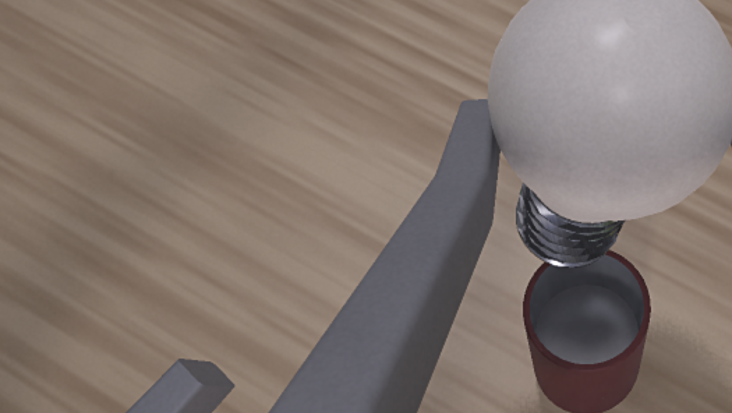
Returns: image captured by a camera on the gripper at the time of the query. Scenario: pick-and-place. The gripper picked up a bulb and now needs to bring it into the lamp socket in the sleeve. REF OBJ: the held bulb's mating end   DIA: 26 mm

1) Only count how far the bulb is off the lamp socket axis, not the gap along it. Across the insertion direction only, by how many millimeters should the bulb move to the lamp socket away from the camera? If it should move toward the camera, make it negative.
-19.5 mm
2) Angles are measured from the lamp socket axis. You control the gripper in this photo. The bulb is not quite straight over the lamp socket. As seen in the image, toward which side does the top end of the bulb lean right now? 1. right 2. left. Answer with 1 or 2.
1
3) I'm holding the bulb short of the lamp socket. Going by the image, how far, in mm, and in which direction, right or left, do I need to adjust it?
4.3 mm, right
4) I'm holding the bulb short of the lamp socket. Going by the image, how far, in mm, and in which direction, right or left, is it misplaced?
4.3 mm, left
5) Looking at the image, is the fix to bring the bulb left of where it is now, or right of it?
The fix is to bring it right.
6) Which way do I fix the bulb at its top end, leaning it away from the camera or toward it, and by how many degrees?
Toward the camera, 4°
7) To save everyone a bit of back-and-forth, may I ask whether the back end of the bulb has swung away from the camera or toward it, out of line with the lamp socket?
Away
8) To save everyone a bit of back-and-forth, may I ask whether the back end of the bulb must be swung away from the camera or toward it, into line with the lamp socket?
Toward
